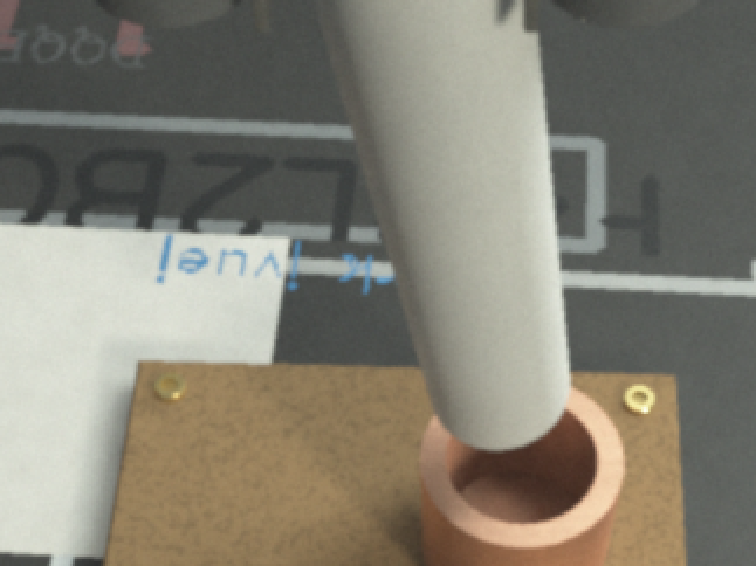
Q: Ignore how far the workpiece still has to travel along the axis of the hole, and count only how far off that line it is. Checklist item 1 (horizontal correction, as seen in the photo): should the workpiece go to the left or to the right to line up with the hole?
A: Right
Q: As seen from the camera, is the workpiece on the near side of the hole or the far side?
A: far
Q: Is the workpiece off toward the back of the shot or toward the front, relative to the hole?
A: Toward the back
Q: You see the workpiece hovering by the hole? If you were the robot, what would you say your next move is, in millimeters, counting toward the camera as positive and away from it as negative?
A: +1.2 mm
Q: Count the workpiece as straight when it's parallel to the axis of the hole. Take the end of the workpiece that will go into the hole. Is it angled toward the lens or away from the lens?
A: Away from the lens
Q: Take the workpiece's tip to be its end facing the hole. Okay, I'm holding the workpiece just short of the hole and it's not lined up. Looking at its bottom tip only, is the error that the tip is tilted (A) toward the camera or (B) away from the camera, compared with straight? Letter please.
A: B
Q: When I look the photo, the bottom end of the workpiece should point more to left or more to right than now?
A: left
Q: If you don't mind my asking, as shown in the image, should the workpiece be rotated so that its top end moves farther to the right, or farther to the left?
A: Its top end should move 7° farther to the right.
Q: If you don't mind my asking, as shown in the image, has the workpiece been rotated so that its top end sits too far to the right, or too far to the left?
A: Its top end sits 7° too far to the left.
